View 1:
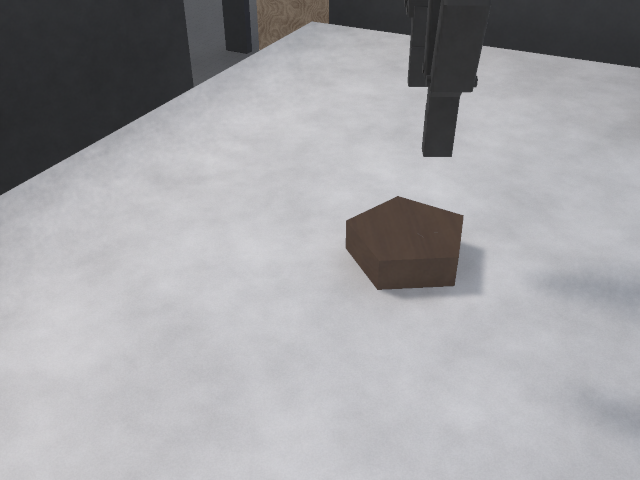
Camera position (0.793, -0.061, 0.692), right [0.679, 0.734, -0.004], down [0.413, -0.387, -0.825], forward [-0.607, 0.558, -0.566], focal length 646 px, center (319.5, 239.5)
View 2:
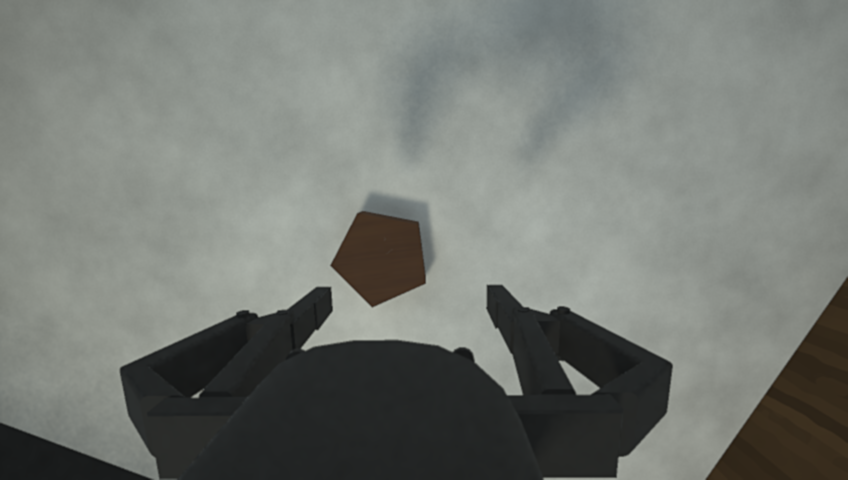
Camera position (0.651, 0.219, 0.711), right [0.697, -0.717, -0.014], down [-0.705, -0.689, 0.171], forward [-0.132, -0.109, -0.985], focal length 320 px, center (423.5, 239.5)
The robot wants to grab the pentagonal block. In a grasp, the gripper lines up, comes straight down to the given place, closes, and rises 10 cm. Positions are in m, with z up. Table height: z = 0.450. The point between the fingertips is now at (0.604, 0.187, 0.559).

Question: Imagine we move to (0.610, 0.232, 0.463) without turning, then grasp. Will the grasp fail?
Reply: Yes

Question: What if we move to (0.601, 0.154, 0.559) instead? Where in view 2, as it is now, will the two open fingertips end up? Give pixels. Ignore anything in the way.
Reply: (376, 346) and (526, 345)

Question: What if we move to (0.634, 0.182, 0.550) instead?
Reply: (382, 259) and (531, 257)
